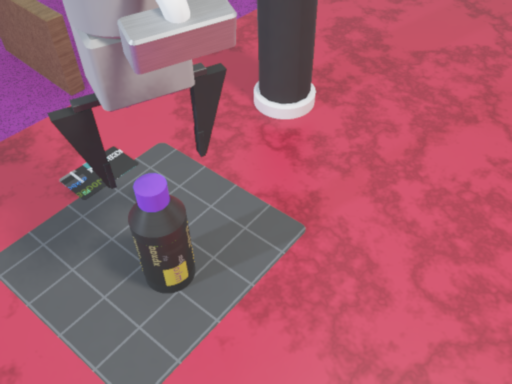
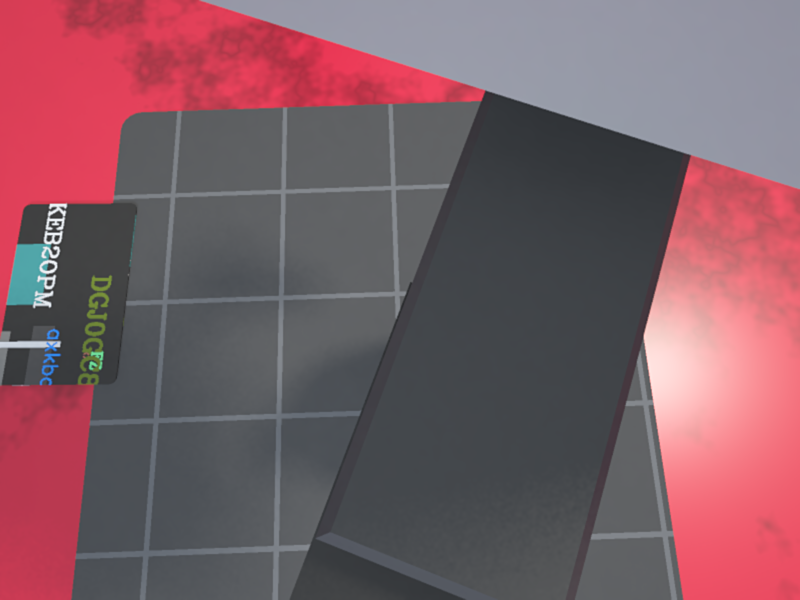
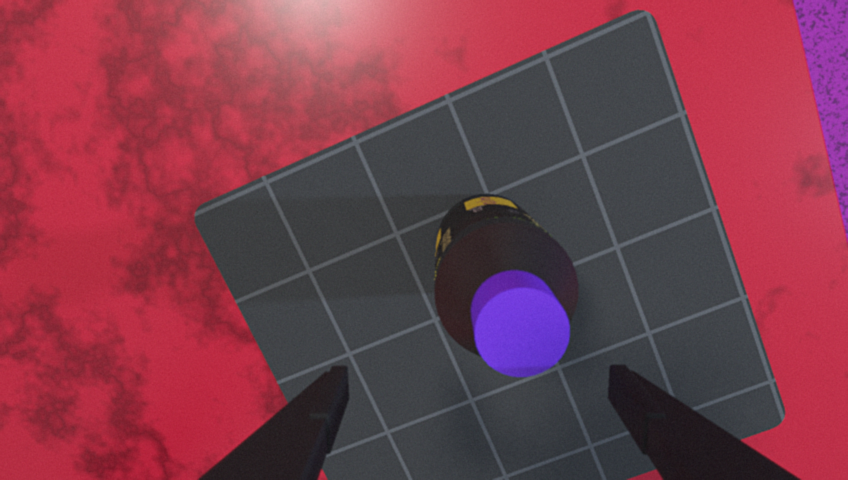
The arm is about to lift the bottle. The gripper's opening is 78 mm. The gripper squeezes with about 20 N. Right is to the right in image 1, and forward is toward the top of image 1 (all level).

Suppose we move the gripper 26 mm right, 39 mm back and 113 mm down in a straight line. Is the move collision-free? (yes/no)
no
